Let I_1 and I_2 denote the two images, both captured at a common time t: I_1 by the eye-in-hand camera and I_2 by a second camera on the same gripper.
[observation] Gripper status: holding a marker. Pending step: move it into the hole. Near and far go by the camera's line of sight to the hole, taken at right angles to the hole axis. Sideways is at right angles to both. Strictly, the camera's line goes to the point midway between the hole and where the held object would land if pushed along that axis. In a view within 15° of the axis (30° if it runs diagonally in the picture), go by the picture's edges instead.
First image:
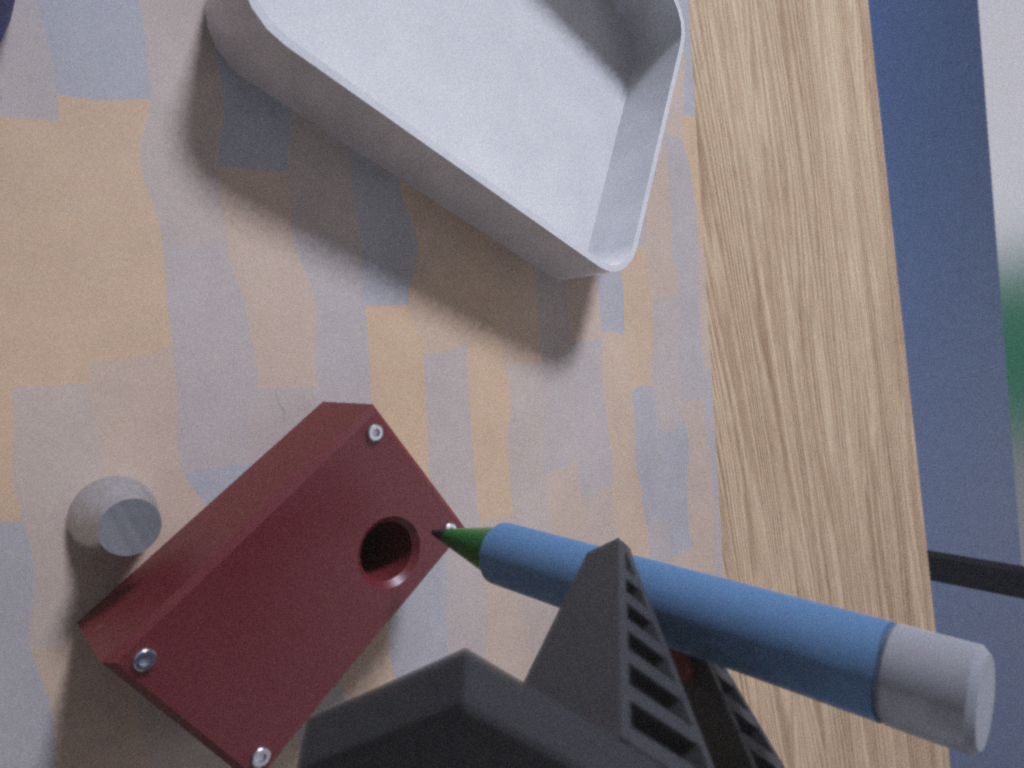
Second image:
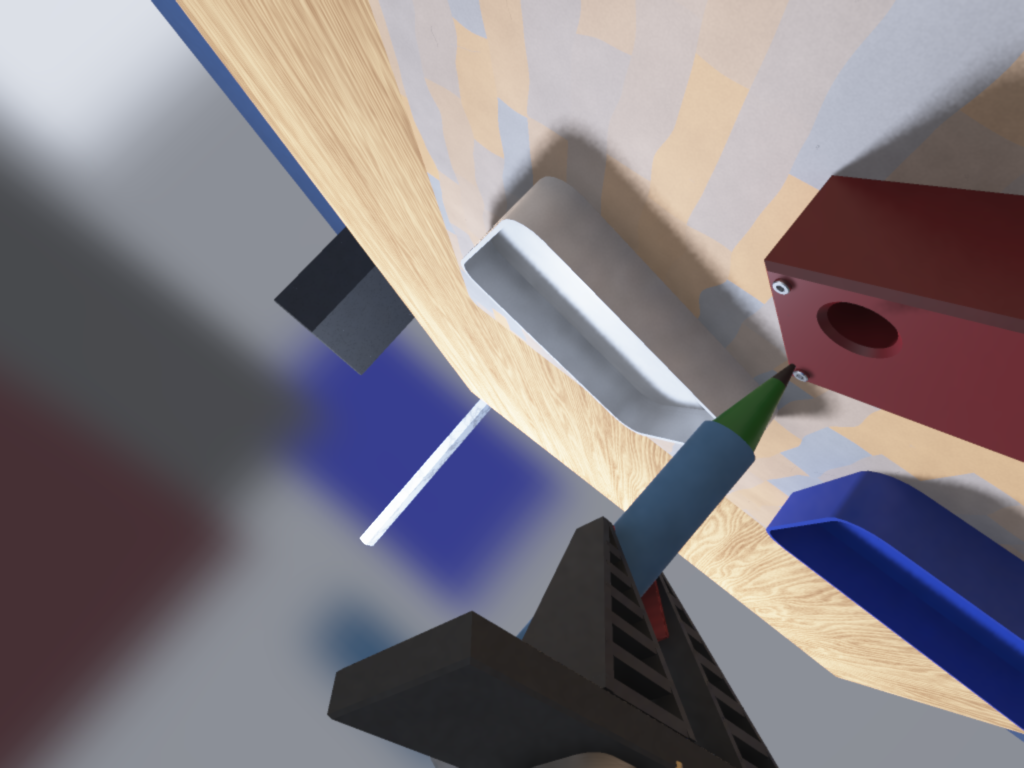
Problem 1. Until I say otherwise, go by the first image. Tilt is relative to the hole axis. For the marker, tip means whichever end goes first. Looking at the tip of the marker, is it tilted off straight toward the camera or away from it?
Toward
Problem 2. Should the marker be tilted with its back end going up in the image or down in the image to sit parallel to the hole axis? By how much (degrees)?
up, 0.2 degrees
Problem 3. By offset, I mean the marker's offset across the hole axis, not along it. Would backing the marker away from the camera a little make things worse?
Yes
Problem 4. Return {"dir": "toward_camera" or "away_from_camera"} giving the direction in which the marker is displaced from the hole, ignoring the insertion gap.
{"dir": "away_from_camera"}
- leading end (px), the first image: (433, 532)
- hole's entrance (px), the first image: (389, 552)
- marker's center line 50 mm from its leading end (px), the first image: (576, 576)
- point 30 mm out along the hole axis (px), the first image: (453, 575)
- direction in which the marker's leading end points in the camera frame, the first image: [-0.70, -0.03, 0.71]
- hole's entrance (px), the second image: (857, 330)
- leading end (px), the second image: (793, 365)
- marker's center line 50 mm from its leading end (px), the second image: (667, 513)
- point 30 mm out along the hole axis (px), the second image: (787, 424)
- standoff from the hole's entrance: 13.6 mm
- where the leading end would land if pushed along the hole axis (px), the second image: (823, 325)
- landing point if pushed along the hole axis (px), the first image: (405, 524)
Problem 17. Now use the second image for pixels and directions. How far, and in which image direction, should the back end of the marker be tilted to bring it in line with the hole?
2.8° to the right
